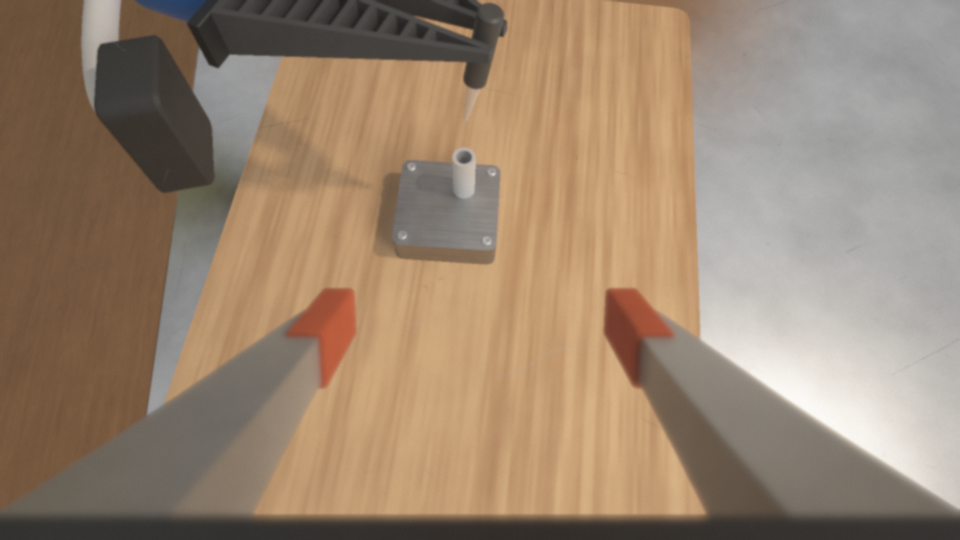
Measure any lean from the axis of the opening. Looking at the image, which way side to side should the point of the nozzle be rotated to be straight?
Right
